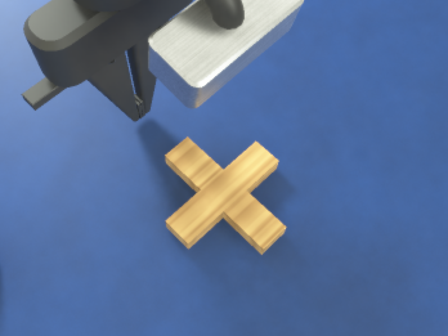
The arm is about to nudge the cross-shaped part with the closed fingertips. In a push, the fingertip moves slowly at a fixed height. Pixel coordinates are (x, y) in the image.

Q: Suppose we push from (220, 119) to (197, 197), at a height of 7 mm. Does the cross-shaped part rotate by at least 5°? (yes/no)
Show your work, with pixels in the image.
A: In the image, it goes mostly down.
The center of mass is at (223, 193).
The push's line passes left of the center of mass.
Pushing down, left of the center of mass, turns it counterclockwise.
Answer: yes
